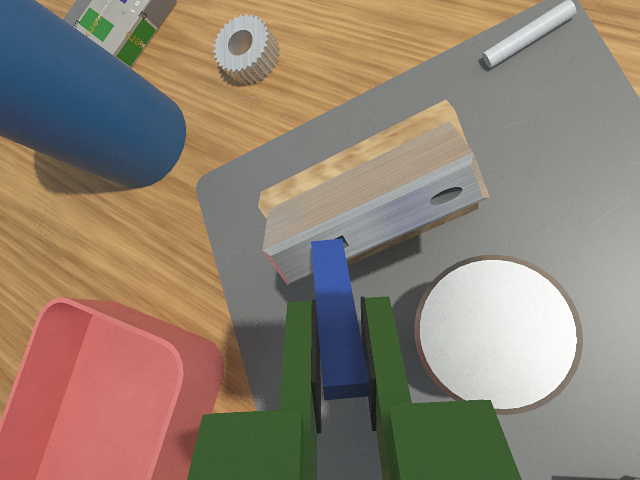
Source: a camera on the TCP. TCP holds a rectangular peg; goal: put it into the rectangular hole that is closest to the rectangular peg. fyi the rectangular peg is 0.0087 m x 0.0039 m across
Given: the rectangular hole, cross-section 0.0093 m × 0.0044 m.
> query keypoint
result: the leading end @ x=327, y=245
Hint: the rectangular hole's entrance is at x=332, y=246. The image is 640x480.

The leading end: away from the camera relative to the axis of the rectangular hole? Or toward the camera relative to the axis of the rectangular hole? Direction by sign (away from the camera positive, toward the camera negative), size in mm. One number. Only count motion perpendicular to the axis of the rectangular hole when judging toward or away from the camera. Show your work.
Leading end at x=327, y=245, rectangular hole at x=332, y=246
Gap along the axis ≈ 6.7 mm
Pushed straight in, it lands at x=326, y=233
Its miss has a component of 14.1 px toward the camera
Scale that way ≈ 2.86 px/mm
Offset = 14.1 / 2.86 = 4.9 mm
So: -4.9

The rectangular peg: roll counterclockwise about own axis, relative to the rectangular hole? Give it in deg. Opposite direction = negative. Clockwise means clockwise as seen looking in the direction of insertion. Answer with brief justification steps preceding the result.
Across its leading end, its midline runs from x=311, y=247 to x=342, y=244
Matched to the rectangular hole, that would run from x=313, y=252 to x=340, y=239
So it's rolled about 24° clockwise
So: -24
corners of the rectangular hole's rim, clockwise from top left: x=314, y=247, x=342, y=235, x=349, y=246, x=321, y=258
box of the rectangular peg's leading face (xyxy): [310, 238, 342, 253]
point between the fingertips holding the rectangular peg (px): x=339, y=322
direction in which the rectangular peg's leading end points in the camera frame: [-0.05, -0.54, 0.84]
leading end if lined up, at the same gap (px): x=332, y=259
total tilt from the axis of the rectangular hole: 2°
